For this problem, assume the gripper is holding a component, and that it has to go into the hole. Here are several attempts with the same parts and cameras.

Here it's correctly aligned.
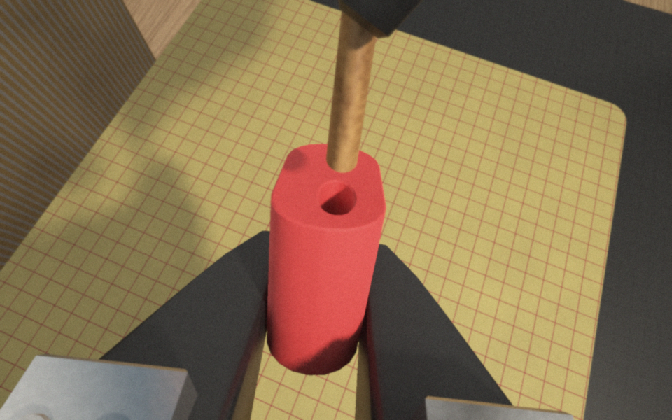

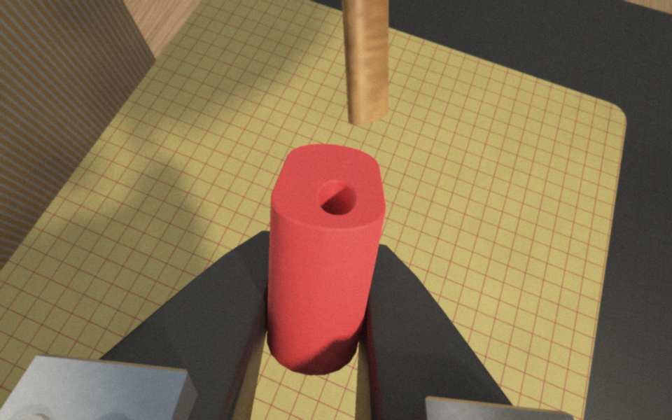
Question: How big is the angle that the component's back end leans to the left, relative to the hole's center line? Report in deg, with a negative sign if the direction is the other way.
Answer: 11

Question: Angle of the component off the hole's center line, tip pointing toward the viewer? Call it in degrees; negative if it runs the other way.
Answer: 2

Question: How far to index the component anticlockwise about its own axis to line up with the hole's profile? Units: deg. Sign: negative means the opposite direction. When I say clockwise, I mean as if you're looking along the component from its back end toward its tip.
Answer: 22

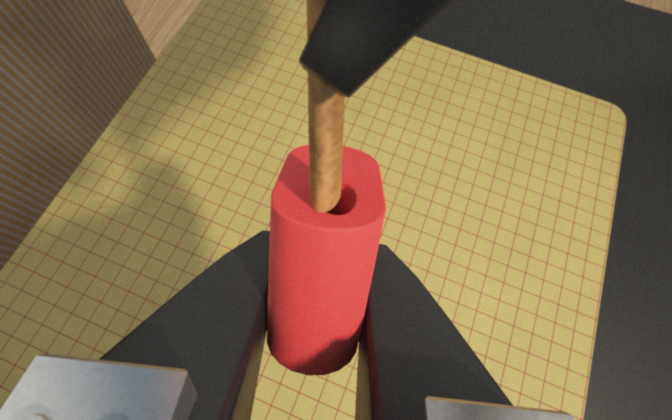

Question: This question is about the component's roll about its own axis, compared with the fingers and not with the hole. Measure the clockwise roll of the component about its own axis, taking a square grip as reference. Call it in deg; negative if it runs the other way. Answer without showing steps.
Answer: 4

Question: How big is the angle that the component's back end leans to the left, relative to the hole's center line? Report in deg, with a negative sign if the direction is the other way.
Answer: 5

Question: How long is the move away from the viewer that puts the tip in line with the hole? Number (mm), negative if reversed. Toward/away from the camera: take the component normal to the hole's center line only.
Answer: 0.8

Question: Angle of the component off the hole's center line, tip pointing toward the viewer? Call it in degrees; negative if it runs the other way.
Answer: -5

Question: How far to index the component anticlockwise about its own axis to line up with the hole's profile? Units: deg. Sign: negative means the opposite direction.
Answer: 4

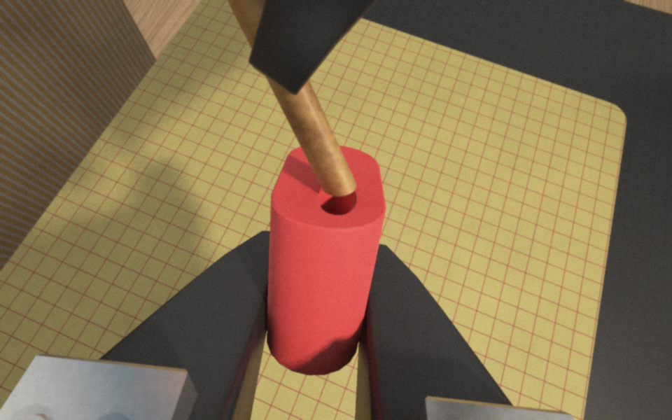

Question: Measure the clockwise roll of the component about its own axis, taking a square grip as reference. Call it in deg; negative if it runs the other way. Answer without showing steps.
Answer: -26

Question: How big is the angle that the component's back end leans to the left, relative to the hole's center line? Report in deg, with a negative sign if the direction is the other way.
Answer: 31

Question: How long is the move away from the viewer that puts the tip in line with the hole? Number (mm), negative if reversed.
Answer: -0.1

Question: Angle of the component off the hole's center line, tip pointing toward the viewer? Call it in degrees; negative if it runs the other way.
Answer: 2

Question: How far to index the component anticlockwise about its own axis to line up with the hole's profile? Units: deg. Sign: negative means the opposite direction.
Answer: -26

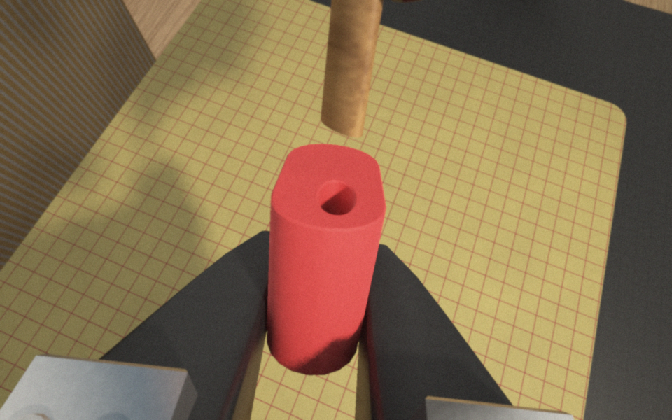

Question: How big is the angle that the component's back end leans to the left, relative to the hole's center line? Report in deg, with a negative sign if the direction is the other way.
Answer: 0

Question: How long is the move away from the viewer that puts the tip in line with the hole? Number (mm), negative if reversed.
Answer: -3.8

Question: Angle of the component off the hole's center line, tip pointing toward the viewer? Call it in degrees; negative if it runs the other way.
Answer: 0

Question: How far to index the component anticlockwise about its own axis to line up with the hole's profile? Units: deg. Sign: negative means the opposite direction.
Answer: -31
